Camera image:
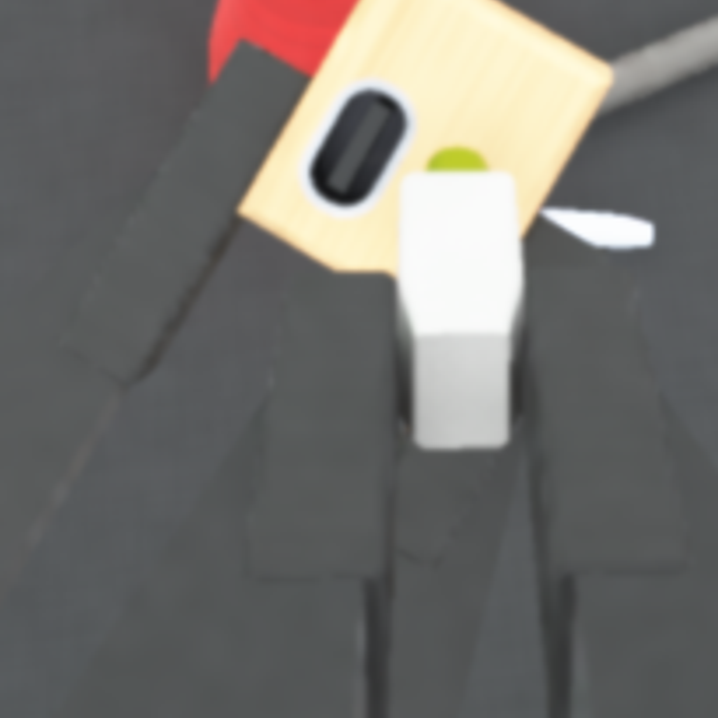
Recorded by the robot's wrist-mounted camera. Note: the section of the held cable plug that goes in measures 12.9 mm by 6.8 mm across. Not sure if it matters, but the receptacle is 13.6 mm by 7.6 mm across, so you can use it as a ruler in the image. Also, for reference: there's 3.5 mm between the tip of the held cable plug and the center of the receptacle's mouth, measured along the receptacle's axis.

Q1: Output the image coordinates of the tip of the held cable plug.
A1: (456, 200)
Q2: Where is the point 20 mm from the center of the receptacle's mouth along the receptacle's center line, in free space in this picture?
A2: (328, 179)
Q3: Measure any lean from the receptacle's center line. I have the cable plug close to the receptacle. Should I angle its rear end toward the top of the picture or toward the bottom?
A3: Top
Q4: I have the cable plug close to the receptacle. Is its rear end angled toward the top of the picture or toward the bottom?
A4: Bottom
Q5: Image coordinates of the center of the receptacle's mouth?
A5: (358, 148)
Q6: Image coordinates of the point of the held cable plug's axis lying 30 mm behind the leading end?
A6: (461, 367)
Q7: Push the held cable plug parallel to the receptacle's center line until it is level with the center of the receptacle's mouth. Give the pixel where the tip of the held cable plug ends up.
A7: (459, 194)
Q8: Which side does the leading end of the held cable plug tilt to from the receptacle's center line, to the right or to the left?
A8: left
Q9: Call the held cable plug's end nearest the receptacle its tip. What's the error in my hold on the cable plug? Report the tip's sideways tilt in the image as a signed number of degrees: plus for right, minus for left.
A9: -5°
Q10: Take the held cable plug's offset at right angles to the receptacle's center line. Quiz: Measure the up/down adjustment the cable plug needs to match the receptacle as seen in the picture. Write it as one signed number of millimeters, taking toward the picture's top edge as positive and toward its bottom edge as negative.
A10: +4.8 mm
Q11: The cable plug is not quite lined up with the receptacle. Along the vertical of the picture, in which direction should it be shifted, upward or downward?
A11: Upward
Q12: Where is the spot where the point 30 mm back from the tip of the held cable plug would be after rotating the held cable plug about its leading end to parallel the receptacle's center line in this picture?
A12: (428, 262)
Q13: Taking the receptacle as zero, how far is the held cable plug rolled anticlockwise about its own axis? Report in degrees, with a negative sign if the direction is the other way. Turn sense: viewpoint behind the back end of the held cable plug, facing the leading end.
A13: 30
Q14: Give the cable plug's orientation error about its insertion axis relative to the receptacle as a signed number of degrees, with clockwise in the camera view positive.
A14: -30°
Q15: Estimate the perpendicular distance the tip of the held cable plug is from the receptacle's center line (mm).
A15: 12.0 mm
